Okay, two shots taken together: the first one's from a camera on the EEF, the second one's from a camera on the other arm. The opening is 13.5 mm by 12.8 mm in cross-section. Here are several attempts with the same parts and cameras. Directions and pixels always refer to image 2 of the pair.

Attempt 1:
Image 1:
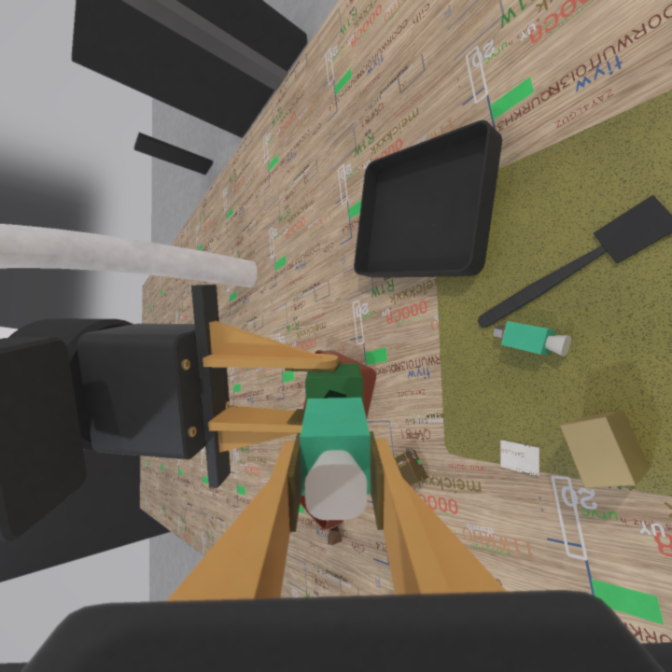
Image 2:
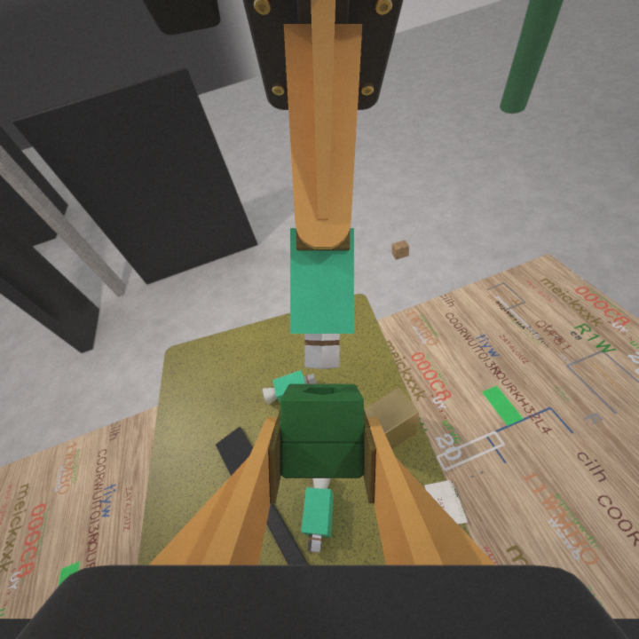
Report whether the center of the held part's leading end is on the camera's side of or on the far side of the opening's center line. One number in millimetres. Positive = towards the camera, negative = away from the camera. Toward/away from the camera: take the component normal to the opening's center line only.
0
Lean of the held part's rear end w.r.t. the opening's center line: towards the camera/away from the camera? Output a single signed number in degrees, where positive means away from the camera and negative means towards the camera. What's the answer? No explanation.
0
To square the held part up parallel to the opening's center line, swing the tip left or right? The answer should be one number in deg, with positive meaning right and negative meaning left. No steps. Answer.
0
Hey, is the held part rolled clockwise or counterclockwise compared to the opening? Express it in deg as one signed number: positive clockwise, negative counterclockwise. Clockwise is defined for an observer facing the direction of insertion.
0
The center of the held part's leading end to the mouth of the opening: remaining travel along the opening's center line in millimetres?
8 mm

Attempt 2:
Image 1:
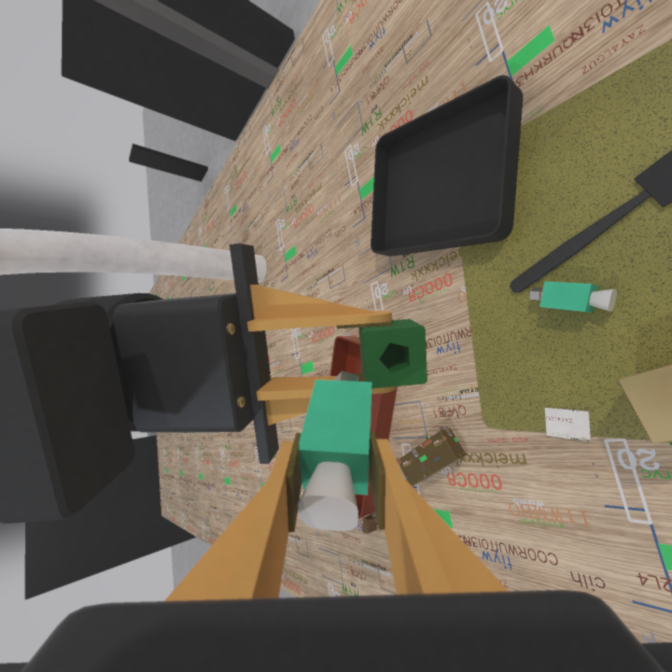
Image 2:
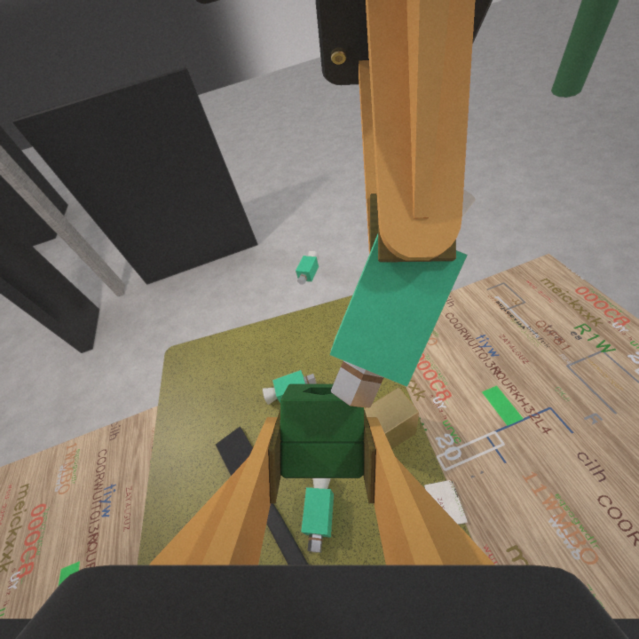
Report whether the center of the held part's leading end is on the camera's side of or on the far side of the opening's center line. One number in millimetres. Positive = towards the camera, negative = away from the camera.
+21
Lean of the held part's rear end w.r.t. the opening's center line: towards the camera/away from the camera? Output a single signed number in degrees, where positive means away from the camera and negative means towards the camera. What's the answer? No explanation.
-9
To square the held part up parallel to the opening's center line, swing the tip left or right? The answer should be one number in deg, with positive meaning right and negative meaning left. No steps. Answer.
+22
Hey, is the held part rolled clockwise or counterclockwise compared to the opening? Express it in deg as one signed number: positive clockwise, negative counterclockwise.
+4
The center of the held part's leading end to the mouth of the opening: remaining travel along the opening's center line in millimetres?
2 mm
